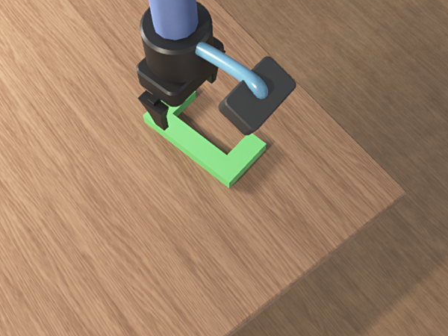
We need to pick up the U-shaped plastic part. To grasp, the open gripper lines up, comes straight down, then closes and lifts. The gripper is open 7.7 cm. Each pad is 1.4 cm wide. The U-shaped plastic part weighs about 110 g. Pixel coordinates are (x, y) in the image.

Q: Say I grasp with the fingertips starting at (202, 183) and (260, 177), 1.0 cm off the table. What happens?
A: It slips out as the fingers close.
